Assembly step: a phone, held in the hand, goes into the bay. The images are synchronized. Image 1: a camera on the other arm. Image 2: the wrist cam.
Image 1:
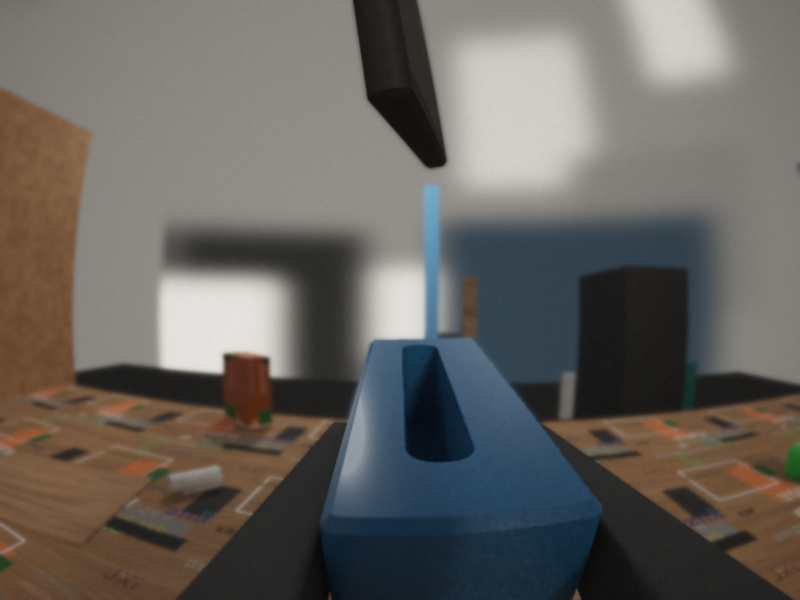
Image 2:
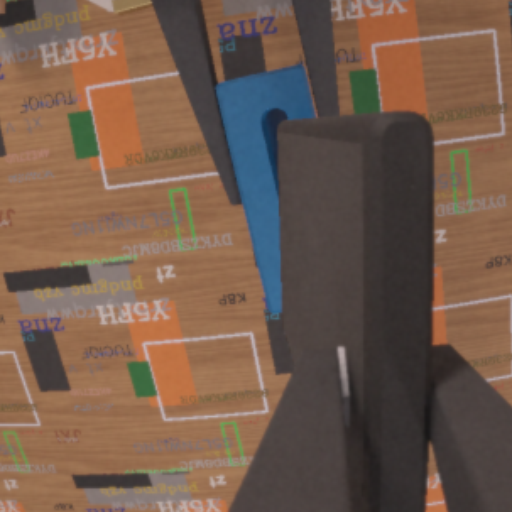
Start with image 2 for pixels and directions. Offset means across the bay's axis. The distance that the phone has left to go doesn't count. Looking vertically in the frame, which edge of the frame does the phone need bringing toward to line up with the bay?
The top edge

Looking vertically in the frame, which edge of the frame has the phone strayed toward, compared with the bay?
The bottom edge

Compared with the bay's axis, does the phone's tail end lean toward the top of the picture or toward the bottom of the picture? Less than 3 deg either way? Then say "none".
none

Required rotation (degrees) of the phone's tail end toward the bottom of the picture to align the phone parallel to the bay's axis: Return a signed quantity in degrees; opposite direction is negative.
2

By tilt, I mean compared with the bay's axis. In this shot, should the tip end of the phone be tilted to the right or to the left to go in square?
It should be tilted to the right.

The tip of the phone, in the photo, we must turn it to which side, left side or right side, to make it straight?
right

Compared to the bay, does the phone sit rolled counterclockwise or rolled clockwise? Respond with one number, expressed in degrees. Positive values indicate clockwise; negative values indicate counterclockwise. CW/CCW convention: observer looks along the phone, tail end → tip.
12

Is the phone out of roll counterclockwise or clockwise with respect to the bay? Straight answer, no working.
Clockwise

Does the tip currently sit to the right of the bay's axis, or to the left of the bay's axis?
Right

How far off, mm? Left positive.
-1.2 mm

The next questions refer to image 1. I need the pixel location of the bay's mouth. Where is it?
[426, 382]

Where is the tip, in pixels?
[421, 145]

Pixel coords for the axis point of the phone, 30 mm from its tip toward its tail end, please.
[401, 31]

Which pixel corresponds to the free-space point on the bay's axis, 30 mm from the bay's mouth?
[426, 248]

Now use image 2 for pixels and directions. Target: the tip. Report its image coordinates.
[290, 227]

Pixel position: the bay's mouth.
[291, 196]

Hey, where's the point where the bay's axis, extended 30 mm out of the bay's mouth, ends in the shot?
[289, 208]

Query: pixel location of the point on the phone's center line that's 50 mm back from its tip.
[310, 258]

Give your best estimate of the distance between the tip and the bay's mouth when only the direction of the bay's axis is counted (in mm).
53.4 mm

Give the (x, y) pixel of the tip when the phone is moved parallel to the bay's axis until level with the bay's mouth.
[295, 202]

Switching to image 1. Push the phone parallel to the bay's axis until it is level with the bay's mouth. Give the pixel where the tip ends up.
[423, 378]

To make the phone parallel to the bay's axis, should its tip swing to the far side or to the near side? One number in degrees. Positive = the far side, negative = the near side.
-1
